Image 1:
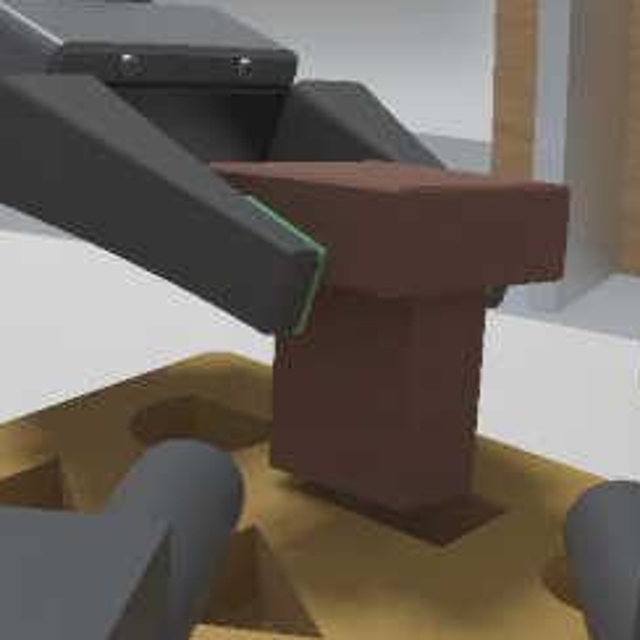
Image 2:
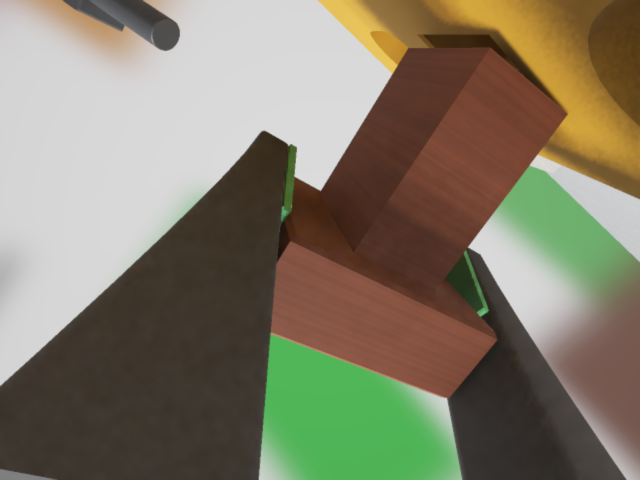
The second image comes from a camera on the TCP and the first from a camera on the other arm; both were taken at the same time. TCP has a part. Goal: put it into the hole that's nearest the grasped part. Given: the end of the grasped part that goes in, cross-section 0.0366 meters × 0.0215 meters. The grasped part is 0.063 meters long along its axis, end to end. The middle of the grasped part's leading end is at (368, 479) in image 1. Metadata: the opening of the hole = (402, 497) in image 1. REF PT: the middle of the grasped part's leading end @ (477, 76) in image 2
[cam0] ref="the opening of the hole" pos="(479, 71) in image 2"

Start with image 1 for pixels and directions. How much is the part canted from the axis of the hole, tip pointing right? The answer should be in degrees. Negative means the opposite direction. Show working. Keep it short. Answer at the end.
Tip at (368, 479)
50 mm back along its center line: (383, 235)
If it were straight, that would be at (371, 242)
The difference has a component of 11.3 px right
At about 5.19 px/mm, that's 11.3 / 5.19 = 2.2 mm
Its tail end leans asin(2.2 / 50) = 3° that way, so its tip points left
Final answer: -3

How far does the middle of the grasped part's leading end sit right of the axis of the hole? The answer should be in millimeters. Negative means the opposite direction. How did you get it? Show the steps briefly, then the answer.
Tip at (368, 479), hole at (402, 497)
Gap along the axis ≈ 2.8 mm
Pushed straight in, it lands at (368, 491)
Its miss has a component of 34.4 px left
Scale that way ≈ 4.9 px/mm
Offset = 34.4 / 4.9 = 7.0 mm
Final answer: -7.0

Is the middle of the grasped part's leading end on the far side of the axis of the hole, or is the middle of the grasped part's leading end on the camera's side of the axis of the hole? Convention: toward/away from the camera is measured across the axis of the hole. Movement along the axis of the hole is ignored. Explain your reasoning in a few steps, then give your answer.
Image 1: tip at (368, 479), hole at (402, 497)
Image 2: tip at (477, 76), hole at (479, 71)
Let g be the gap along the axis, d the offset away from image 1's camera, and s the offset to the right in image 1
s ≈ -7.0 mm
In image 1 it looks 3.6 mm out along the axis: 0.9 g + 0.43 d + 0.01 s = 3.6
In image 2 it looks 0.3 mm across the axis (right is positive): 0.96 d + 0.28 s = 0.3
Solving: g = 3.0 mm, d = 2.4 mm
Final answer: far side

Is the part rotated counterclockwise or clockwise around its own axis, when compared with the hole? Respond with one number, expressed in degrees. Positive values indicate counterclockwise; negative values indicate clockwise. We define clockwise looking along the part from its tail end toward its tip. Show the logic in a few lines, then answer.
Across its tip, its midline runs from (305, 458) to (436, 501)
Matched to the hole, that would run from (303, 459) to (438, 500)
So it's rolled about 2° clockwise
Final answer: -2

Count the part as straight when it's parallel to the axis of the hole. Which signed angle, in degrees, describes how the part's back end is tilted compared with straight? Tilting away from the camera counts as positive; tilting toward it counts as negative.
+8°

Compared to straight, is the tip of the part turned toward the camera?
Yes
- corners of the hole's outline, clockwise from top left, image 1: (297, 487), (369, 455), (509, 507), (440, 545)
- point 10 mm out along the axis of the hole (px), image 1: (404, 452)
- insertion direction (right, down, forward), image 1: [0.02, 0.88, 0.48]
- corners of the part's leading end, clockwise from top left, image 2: (408, 48), (490, 47), (568, 114), (468, 94)
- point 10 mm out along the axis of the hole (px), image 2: (448, 106)
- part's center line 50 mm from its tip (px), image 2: (354, 259)
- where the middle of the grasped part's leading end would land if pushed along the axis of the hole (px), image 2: (486, 65)

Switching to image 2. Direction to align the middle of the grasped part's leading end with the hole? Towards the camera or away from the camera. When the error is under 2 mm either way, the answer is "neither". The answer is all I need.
away

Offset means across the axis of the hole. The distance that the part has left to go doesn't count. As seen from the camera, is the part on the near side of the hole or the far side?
near
